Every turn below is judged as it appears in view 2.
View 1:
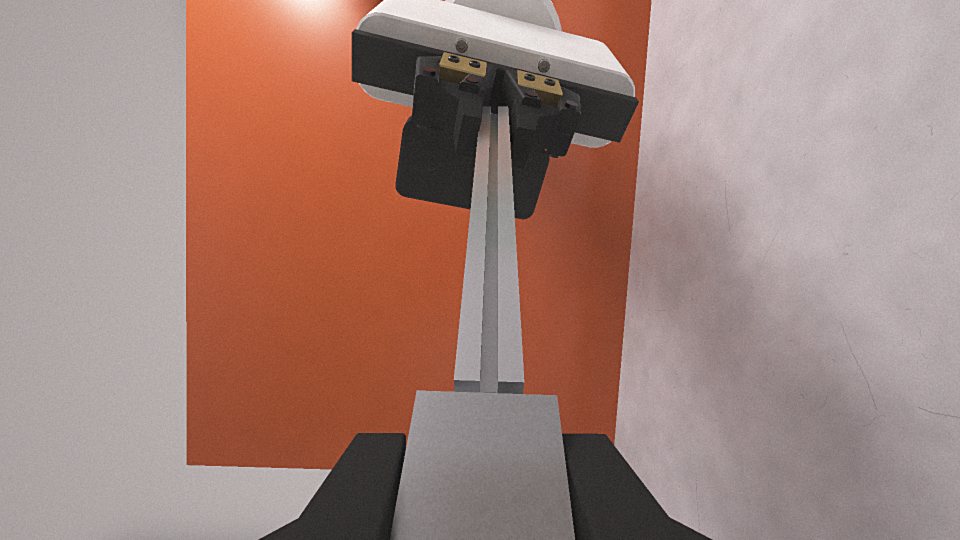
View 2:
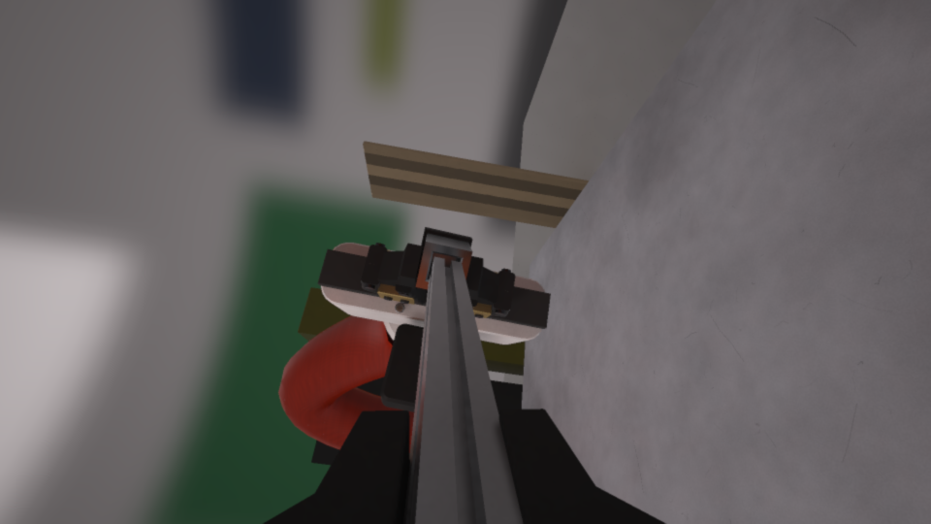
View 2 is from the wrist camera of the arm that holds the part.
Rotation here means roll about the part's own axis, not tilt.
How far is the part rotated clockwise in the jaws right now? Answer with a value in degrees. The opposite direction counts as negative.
12
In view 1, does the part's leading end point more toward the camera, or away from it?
toward
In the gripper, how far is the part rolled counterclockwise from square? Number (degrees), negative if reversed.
-12
